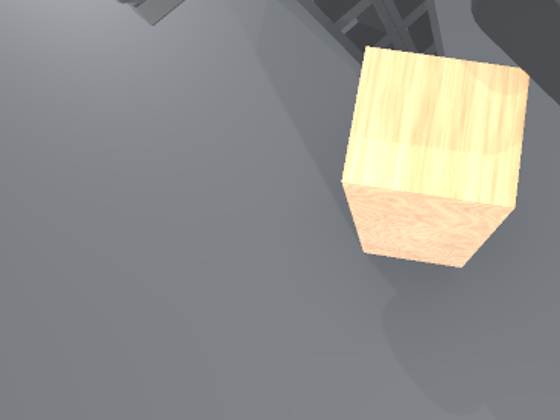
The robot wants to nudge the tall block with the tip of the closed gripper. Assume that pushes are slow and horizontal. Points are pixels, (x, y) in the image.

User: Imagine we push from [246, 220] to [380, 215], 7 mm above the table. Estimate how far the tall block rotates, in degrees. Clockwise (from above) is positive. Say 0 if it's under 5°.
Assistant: 0
